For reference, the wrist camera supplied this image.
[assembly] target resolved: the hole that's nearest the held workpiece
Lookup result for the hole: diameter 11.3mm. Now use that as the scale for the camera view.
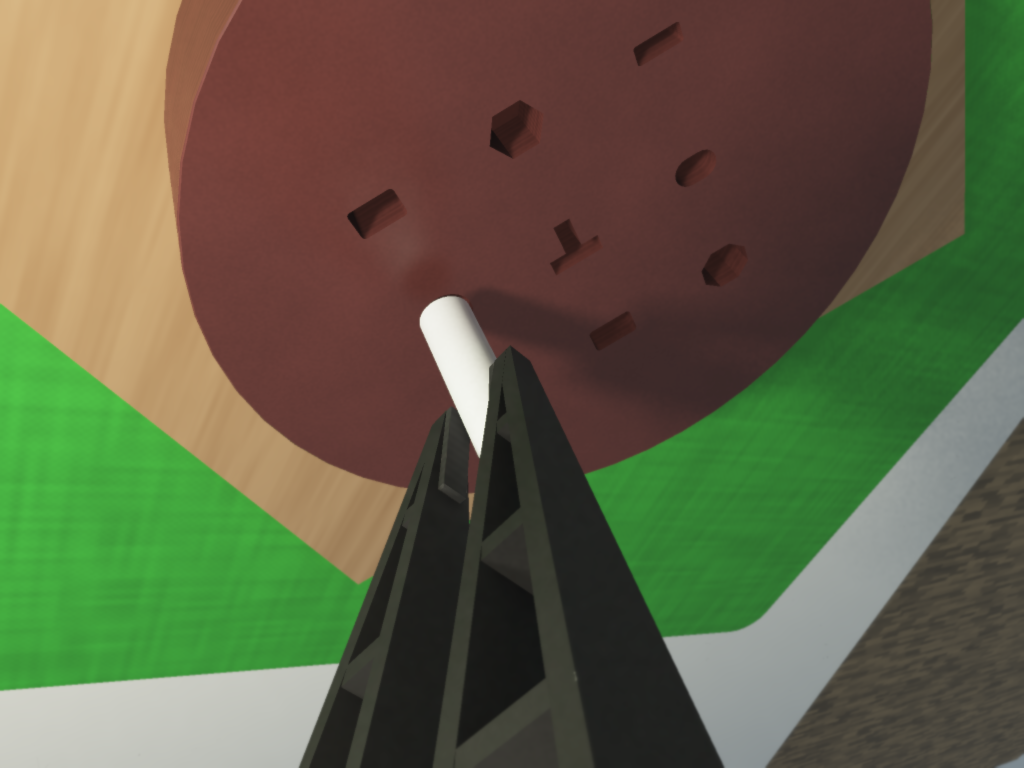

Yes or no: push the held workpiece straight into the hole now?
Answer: No. Tilt the held workpiece's back end 5° toward the viewer, pivoting on its leading end. Shift the held workpiece 1 mm to the right and 6 mm away from the viewer. Then guide it straight in.
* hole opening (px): (447, 315)
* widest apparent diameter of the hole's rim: 53 px
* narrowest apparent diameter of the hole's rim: 40 px
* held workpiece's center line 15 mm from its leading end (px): (469, 367)
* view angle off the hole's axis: 41°
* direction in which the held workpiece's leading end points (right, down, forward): [-0.36, -0.70, 0.62]
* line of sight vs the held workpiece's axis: 46°
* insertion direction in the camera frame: [-0.34, -0.65, 0.69]
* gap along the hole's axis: 7 mm
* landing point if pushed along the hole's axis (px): (435, 297)
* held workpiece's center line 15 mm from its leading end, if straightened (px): (467, 363)
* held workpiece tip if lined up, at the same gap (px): (457, 335)
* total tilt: 5°
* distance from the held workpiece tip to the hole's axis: 6 mm
